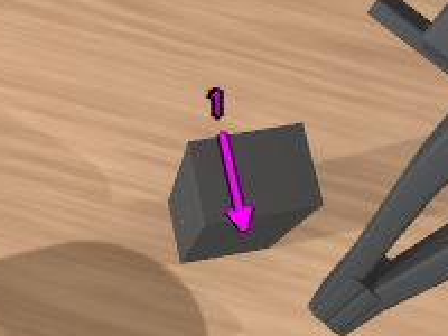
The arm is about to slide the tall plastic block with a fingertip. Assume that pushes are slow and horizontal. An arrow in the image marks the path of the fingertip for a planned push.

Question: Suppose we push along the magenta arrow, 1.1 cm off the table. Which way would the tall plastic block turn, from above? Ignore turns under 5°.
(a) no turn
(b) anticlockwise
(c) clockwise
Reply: c
